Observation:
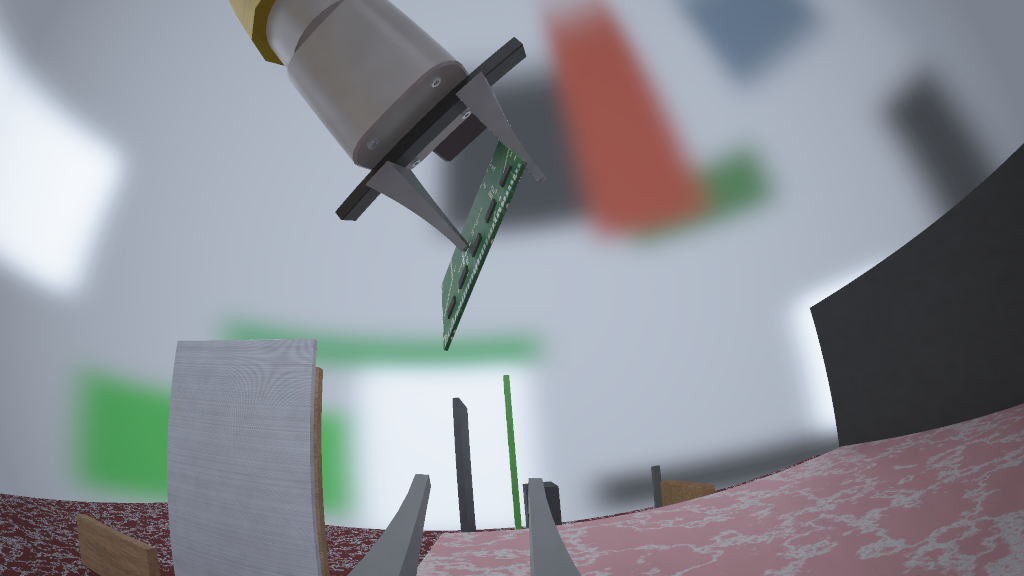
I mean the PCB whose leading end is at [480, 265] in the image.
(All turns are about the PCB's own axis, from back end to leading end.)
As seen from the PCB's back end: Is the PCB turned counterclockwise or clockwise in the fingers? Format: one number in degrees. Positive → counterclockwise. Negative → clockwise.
-25.3
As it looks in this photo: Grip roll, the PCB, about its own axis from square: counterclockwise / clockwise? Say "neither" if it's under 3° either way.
Counterclockwise
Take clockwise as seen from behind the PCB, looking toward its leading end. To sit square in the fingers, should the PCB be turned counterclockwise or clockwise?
Counterclockwise
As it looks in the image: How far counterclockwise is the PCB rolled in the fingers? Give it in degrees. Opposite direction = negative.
+25.3
